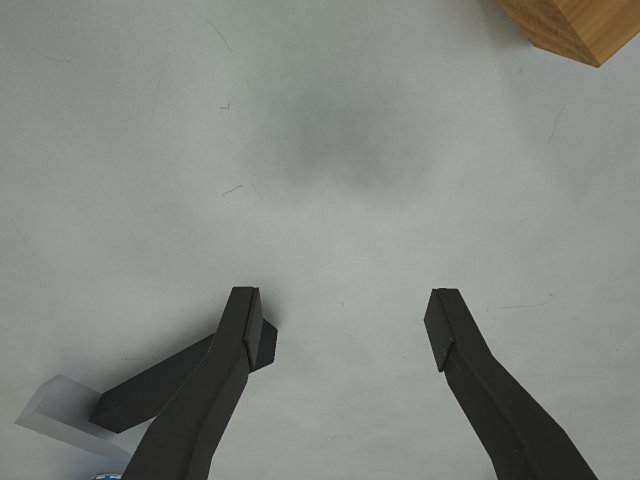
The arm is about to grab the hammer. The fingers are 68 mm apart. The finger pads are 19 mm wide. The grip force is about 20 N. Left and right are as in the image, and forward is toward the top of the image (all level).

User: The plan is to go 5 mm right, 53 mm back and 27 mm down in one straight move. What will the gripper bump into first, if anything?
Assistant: Nothing
